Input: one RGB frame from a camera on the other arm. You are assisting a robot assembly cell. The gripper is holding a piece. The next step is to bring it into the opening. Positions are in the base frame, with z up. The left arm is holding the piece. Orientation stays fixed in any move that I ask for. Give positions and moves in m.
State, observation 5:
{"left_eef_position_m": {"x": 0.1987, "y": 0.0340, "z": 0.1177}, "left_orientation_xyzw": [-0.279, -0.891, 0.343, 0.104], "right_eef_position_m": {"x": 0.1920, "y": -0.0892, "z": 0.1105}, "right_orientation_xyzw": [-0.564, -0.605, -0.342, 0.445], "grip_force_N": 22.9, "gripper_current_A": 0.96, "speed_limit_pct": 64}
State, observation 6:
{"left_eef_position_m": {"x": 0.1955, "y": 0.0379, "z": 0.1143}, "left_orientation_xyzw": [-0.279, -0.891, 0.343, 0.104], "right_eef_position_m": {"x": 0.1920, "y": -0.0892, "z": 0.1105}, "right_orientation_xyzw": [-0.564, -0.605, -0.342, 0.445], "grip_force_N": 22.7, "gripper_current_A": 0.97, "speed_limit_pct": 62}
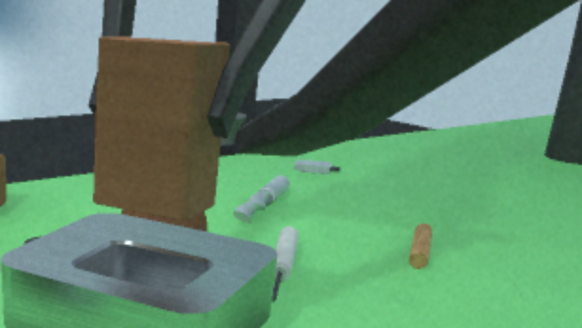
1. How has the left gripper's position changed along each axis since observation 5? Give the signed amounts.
{"x": -0.0032, "y": 0.0039, "z": -0.0034}
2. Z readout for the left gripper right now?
0.1143
